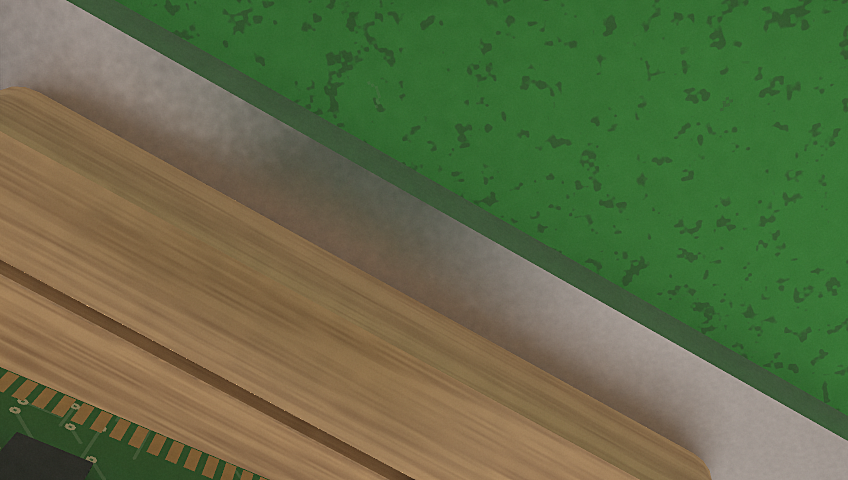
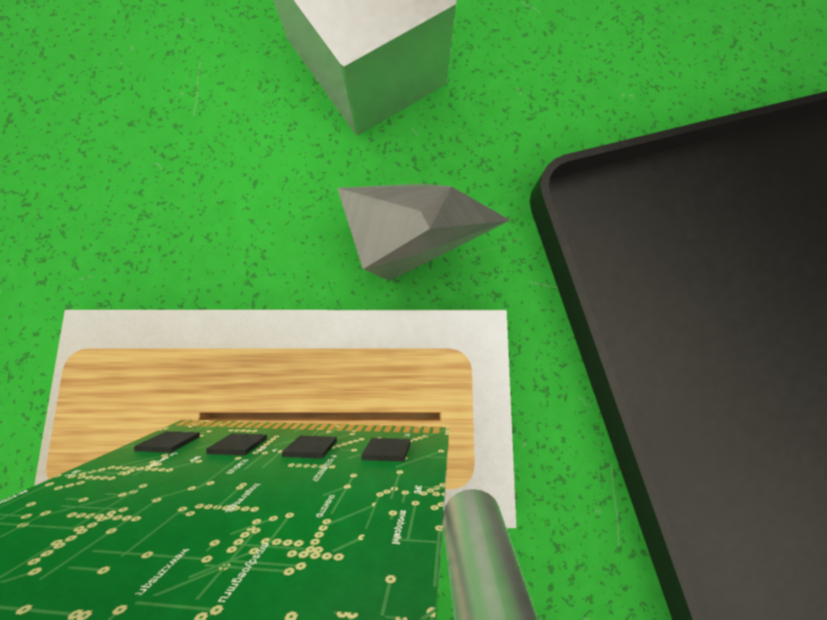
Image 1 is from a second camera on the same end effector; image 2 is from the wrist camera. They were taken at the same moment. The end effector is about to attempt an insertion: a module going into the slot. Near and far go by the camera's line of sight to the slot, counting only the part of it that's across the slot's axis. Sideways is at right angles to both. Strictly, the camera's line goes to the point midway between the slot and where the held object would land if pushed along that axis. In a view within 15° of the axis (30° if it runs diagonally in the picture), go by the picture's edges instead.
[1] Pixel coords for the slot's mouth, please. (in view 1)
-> [196, 372]

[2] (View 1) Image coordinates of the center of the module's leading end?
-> [139, 431]

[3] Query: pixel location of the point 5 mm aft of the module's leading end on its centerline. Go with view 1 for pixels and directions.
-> [124, 456]

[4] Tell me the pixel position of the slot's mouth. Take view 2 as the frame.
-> [320, 416]

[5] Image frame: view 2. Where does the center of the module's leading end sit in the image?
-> [310, 426]

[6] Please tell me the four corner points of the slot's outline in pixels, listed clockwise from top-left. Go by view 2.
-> [202, 412], [438, 412], [438, 420], [201, 420]

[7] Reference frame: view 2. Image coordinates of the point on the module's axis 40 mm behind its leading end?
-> [175, 545]

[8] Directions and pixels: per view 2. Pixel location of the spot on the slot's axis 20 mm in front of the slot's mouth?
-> [296, 424]

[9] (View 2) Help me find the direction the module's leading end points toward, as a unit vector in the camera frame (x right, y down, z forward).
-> [0.12, -0.05, 0.99]

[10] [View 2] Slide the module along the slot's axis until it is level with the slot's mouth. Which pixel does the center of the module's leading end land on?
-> [323, 421]

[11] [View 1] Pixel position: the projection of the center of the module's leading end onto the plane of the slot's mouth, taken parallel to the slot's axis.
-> [192, 362]

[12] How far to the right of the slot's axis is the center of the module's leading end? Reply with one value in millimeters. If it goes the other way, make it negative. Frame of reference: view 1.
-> -1.1

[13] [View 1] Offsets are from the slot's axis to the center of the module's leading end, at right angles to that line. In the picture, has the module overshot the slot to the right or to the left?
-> It has overshot to the left.

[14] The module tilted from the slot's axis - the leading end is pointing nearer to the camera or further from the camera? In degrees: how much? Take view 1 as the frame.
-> further, 14°

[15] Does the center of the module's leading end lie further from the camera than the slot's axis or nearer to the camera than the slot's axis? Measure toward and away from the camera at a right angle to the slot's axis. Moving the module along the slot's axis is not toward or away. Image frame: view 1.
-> nearer

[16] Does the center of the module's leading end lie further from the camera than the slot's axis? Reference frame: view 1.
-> no

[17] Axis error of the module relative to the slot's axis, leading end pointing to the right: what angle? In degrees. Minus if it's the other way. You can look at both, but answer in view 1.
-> -5

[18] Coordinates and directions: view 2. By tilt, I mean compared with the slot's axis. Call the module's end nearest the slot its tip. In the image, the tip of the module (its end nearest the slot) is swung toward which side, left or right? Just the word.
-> right

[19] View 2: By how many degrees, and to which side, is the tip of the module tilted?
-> 7° to the right
